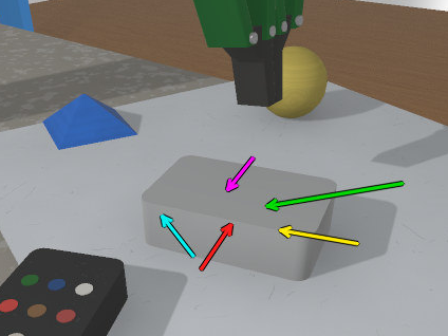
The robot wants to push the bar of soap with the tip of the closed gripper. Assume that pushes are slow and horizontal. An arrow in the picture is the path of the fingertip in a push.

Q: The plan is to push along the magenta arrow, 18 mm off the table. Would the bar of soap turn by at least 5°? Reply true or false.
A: true

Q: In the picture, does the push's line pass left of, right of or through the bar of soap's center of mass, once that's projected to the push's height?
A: Left of it

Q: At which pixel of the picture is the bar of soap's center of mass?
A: (239, 212)

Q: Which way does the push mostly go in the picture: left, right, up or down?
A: down
